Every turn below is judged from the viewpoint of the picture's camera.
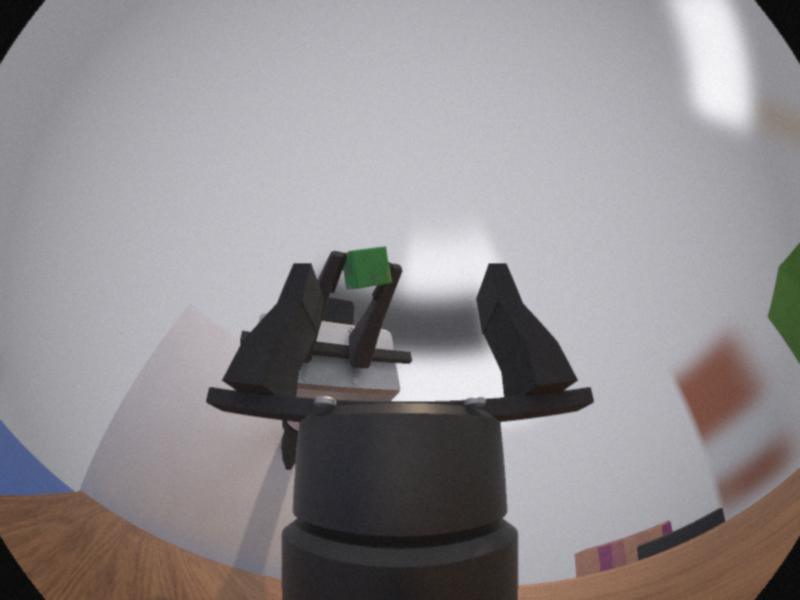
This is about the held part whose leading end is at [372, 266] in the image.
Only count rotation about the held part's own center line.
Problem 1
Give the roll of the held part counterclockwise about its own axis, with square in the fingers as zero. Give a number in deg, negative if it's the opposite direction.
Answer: +20

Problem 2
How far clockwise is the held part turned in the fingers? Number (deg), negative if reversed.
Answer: -20

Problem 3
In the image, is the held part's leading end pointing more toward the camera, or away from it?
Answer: Toward
